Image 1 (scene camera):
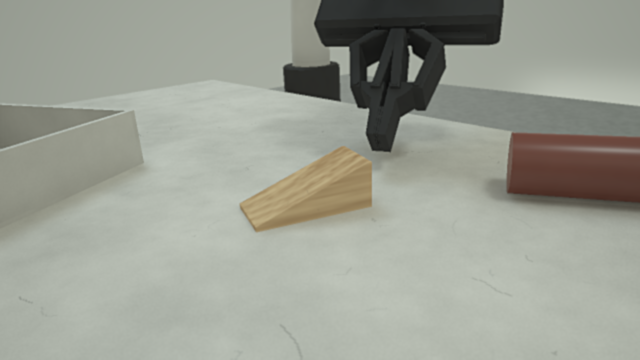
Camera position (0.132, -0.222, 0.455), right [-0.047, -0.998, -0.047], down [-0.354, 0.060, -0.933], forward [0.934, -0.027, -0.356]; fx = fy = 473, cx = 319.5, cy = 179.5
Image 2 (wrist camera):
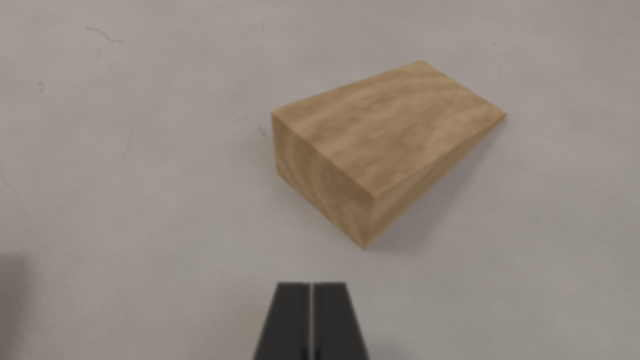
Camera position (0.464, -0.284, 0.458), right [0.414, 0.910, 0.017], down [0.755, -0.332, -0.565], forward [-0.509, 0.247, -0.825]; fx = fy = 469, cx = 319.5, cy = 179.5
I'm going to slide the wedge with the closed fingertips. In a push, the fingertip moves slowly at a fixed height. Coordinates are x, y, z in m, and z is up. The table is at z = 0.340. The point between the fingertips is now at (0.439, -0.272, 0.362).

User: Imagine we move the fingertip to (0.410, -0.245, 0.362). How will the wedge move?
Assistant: It slides along with almost no turn.
